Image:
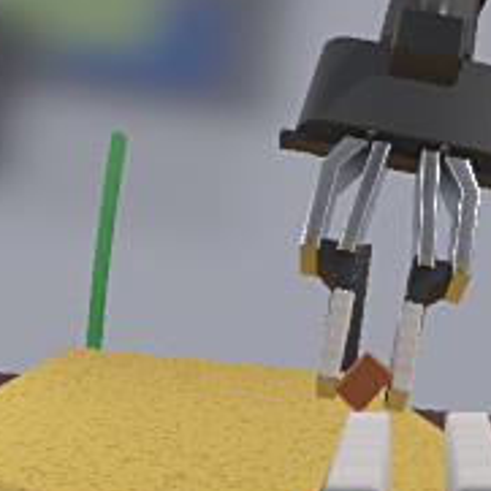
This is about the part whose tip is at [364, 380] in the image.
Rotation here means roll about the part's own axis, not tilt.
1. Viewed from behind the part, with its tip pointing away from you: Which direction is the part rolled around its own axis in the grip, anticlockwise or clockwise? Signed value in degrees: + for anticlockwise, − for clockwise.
31

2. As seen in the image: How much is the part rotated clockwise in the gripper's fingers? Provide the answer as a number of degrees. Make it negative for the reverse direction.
31

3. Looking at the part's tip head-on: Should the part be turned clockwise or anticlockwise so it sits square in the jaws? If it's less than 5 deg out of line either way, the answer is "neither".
Anticlockwise

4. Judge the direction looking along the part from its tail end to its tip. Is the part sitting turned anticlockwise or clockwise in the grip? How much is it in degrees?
31 deg anticlockwise
